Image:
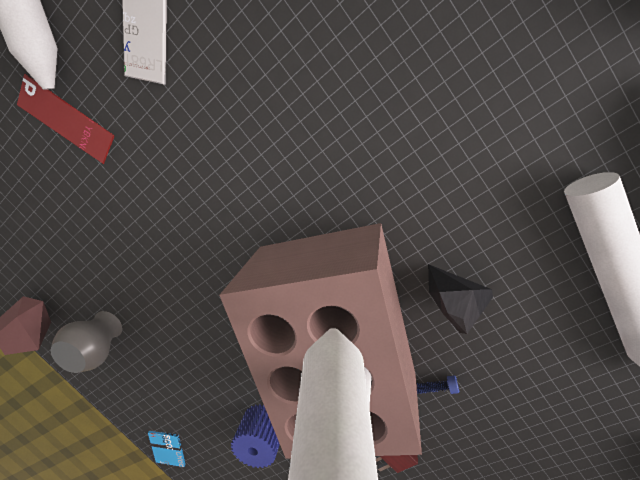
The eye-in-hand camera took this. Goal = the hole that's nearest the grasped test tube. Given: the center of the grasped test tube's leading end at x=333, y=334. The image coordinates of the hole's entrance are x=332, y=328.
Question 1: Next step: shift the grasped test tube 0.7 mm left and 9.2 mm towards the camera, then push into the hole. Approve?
No. That move goes the wrong way. Tilt the grasped test tube's back end 7 deg left and 6 deg away from the camera, pivoting on its tip. Move the grasped test tube 0.7 mm left and 9.2 mm away from the camera. Then slide it straight in.
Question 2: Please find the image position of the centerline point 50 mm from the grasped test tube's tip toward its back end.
x=333, y=454
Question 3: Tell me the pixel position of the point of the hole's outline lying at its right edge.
x=356, y=334
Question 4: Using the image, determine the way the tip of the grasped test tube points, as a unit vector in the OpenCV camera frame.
[0.04, -0.31, 0.95]
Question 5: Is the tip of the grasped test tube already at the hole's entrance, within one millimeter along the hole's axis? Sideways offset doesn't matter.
No
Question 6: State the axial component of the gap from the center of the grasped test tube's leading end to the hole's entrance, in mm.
15.8 mm
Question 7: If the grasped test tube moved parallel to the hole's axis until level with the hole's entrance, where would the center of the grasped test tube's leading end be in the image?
x=339, y=310
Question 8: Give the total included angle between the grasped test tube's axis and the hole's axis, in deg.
9 deg
